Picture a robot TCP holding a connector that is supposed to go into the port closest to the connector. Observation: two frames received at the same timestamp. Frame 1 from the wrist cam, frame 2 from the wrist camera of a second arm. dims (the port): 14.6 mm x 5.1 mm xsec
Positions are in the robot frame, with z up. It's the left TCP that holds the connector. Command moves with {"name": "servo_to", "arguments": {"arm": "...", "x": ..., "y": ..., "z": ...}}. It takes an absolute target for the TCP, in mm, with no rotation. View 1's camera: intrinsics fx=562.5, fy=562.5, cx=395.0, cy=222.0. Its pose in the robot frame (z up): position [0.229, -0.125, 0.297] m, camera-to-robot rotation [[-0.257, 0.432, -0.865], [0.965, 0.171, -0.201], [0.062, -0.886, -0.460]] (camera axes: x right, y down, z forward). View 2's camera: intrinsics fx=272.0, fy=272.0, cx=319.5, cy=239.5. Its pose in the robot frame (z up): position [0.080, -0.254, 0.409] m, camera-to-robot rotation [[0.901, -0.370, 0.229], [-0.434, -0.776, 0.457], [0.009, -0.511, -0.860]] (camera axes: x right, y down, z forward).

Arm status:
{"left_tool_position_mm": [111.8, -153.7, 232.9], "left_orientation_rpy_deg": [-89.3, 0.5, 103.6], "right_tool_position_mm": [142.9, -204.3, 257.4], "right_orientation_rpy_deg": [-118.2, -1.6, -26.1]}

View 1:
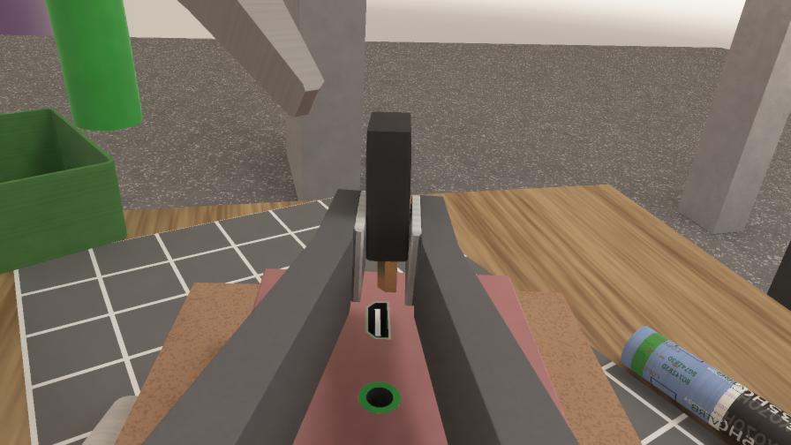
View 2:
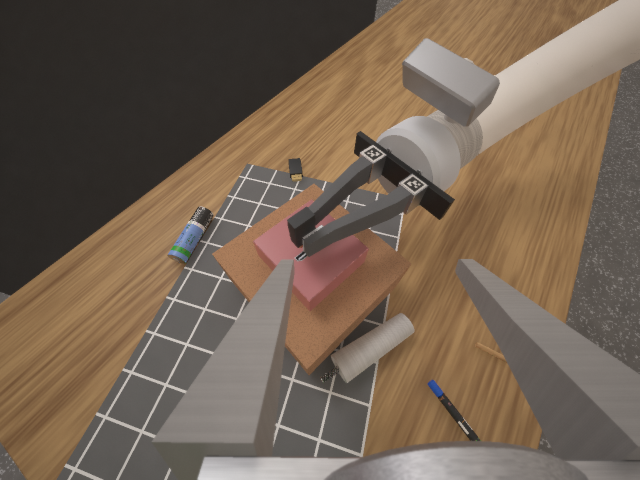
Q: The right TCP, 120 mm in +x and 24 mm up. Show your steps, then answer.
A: Now at [142.9, -204.3, 257.4]
Move by [120.0, 0.0, 24.0]
x: 142.9 + 120.0 = 262.9
y: -204.3 + 0.0 = -204.3
z: 257.4 + 24.0 = 281.4
So: {"name": "servo_to", "arguments": {"arm": "right", "x": 262.9, "y": -204.3, "z": 281.4}}
